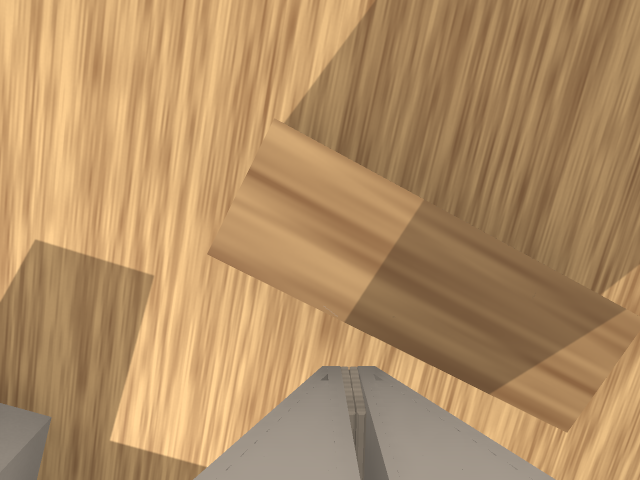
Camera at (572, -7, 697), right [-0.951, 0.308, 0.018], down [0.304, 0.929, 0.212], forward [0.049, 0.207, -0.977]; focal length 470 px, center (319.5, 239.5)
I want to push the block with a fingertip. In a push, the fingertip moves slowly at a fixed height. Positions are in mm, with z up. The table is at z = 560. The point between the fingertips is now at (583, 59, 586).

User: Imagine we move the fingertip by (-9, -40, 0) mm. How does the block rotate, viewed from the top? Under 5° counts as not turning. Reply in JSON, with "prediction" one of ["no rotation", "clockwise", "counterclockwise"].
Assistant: {"prediction": "clockwise"}

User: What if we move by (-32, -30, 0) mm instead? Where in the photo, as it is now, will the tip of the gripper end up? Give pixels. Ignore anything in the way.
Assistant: (434, 256)
